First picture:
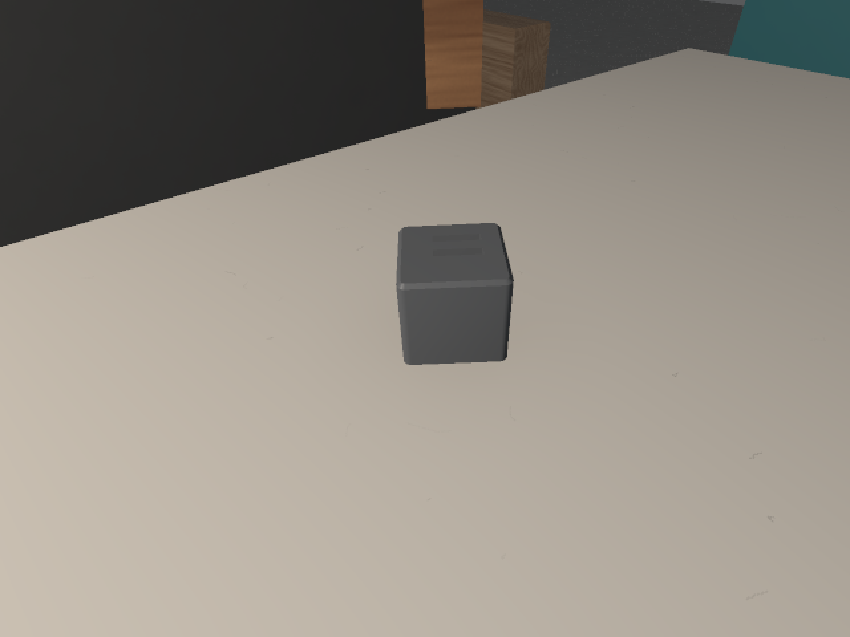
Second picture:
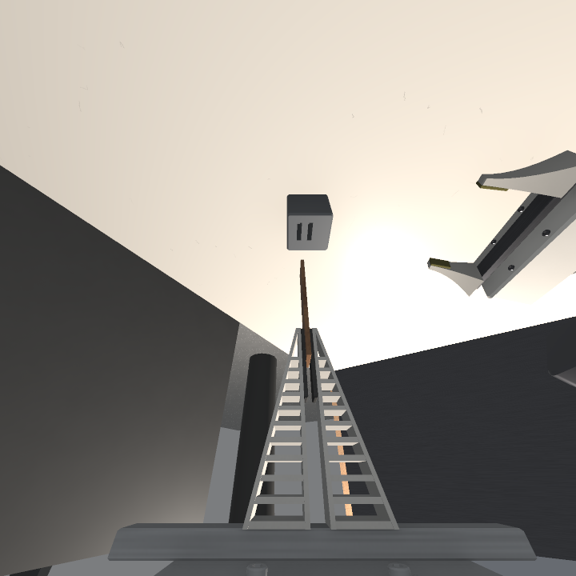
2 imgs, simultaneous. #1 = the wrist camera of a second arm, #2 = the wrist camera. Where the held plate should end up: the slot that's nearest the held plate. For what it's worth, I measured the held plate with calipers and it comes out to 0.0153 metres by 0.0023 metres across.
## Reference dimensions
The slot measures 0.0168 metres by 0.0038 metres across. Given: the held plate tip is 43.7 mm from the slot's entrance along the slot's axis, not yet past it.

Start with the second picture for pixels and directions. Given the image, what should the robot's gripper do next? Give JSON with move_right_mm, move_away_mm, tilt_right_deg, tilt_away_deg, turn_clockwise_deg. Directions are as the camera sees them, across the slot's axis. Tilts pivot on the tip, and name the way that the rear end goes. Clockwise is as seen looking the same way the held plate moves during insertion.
{"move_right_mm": -0.2, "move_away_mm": -0.7, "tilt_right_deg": 0, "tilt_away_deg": 0, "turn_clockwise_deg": 0}

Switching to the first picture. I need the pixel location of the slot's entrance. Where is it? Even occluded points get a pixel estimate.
(456, 237)

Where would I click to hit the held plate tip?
(453, 107)

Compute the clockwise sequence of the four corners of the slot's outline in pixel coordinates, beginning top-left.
(431, 235), (480, 233), (481, 239), (432, 241)

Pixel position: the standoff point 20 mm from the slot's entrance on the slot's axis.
(456, 183)

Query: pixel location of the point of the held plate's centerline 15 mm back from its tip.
(453, 49)

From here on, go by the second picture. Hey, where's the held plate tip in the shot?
(301, 267)

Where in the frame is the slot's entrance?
(299, 231)

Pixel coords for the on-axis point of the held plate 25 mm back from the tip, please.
(303, 295)

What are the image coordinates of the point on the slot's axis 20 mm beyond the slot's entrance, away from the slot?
(300, 246)

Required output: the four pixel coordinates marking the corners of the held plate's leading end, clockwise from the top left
(300, 259), (304, 259), (302, 275), (299, 275)

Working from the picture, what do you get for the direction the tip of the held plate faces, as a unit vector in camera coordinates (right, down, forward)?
[0.00, -0.74, 0.67]

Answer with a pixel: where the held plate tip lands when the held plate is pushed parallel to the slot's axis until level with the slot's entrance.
(299, 232)

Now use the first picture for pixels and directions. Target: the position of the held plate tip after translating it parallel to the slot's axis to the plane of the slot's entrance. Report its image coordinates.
(454, 238)
